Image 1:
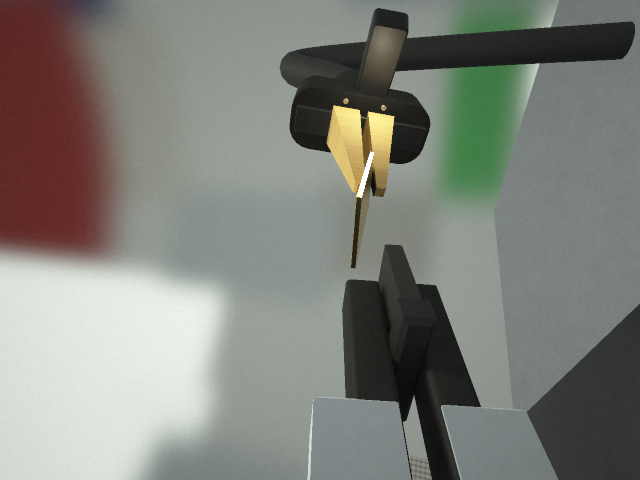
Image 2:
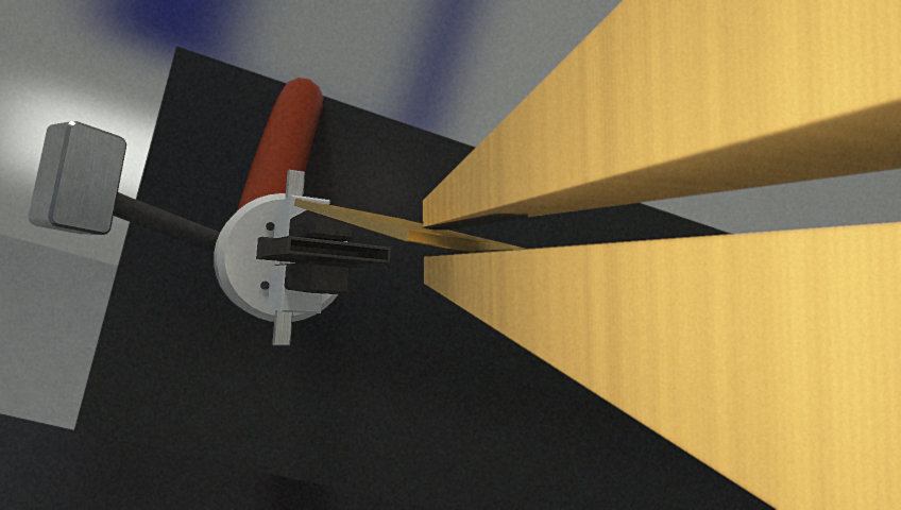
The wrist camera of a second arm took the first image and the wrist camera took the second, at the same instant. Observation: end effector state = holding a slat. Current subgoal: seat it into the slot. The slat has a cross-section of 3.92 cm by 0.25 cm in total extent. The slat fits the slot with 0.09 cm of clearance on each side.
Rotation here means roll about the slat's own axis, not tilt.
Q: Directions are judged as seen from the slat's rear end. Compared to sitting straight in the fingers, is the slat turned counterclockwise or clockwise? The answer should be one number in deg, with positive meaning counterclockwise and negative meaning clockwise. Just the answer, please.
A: -8
